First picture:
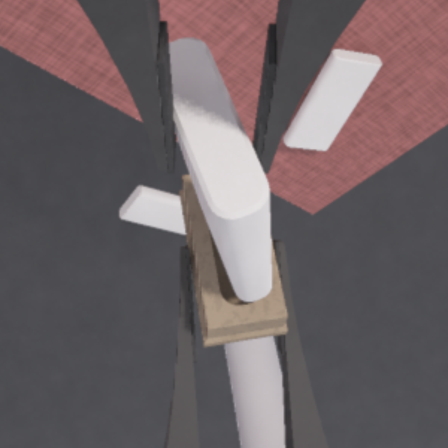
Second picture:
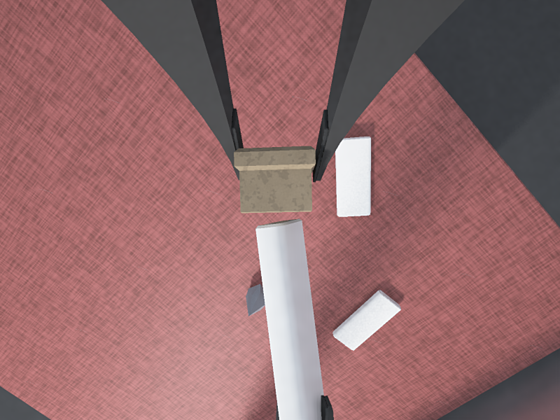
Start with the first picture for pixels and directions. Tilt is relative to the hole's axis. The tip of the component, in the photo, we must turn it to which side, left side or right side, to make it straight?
left

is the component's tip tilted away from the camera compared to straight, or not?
yes

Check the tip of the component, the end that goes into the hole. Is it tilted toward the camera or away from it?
Away from it

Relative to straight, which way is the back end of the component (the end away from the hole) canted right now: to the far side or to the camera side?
Camera side

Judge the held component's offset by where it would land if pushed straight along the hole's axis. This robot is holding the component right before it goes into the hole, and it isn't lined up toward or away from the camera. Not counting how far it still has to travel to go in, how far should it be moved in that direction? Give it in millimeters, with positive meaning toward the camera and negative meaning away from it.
-2 mm

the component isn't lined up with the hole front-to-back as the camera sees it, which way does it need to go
back, away from the camera

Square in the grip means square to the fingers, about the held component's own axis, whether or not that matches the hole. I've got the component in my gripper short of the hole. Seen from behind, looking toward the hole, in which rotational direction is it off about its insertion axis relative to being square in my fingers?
Counter-clockwise

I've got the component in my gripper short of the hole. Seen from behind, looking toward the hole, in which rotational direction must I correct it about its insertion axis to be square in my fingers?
Clockwise

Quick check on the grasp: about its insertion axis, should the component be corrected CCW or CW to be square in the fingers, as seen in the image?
CW

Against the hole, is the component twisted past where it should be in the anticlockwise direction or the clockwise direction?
anticlockwise

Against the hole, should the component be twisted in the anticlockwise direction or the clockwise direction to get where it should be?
clockwise

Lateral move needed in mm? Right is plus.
-1 mm

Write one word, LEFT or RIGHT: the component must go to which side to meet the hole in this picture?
LEFT

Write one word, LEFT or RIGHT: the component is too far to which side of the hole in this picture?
RIGHT
